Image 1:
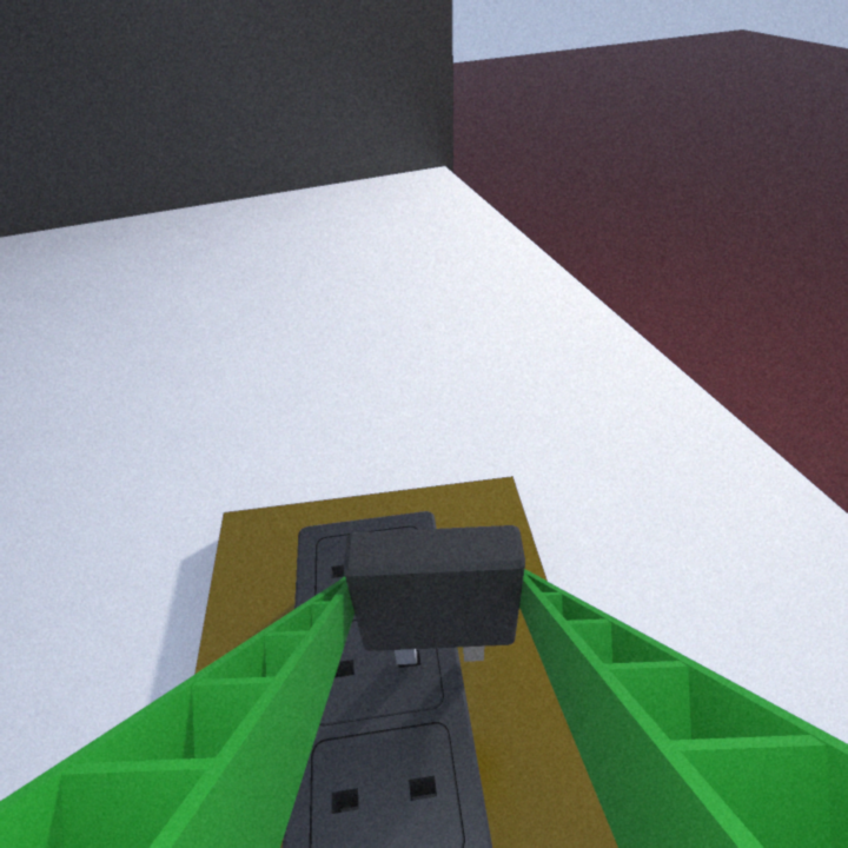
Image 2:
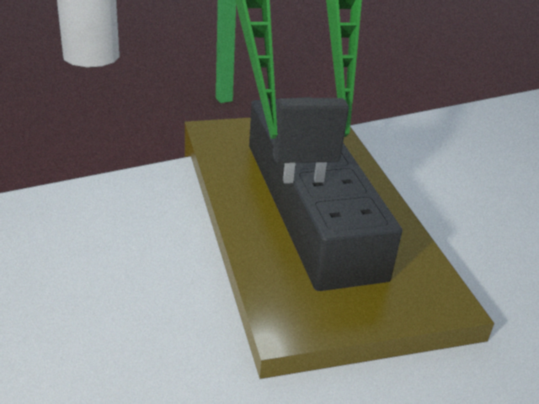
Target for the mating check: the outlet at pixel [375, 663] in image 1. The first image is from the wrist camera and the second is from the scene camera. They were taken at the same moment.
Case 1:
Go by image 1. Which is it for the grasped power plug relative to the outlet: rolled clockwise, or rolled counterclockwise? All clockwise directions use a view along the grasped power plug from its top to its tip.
clockwise
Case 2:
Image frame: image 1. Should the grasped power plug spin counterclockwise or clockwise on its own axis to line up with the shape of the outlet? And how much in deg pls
counterclockwise, 6.1°
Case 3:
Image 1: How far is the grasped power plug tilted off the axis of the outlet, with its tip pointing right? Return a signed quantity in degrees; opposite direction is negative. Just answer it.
0.2
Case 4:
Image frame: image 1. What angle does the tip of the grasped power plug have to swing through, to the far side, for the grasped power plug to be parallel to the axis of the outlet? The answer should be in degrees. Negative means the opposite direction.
0.8
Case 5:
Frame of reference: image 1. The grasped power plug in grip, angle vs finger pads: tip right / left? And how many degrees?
right, 0.5°
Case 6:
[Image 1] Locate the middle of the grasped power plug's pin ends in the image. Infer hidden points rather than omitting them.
(440, 657)
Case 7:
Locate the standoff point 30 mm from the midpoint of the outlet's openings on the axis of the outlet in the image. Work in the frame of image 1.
(365, 619)
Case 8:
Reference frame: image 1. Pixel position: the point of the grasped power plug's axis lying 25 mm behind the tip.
(437, 619)
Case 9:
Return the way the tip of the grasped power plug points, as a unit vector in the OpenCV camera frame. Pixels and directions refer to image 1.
[0.04, 0.74, 0.67]
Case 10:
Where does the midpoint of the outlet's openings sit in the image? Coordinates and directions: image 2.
(332, 182)
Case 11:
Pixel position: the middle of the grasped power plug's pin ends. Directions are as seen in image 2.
(303, 181)
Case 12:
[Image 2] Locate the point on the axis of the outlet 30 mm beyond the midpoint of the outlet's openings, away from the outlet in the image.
(337, 146)
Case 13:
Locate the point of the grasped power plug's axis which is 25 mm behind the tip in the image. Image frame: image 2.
(307, 150)
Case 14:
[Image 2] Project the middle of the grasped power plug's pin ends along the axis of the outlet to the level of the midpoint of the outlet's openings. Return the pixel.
(303, 184)
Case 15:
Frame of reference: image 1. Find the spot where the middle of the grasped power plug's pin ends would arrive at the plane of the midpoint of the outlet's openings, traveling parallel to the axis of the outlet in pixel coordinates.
(440, 659)
